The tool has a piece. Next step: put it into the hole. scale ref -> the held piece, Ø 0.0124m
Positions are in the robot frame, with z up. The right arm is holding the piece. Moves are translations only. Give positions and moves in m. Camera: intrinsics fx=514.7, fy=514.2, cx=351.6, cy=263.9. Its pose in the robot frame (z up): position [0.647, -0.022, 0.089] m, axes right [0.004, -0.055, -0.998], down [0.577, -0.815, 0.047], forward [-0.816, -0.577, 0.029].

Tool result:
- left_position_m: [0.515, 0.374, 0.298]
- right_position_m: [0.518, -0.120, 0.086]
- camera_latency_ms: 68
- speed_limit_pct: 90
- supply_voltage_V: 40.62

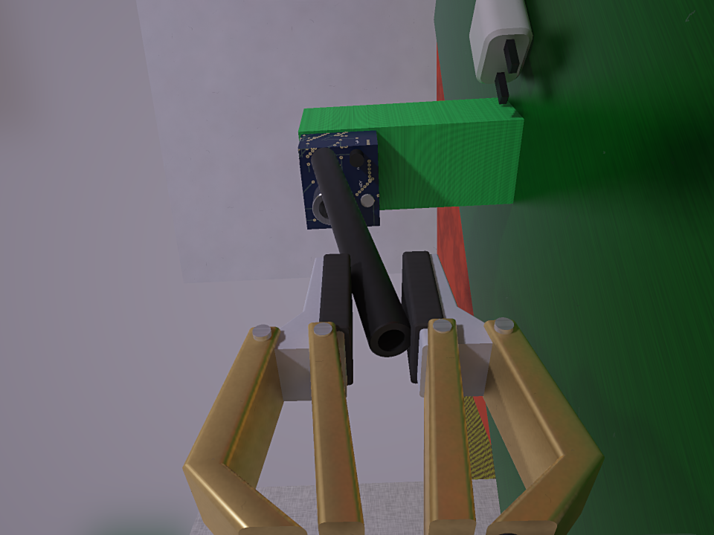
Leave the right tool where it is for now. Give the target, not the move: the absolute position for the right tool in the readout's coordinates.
[0.518, -0.120, 0.086]
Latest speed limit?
90%
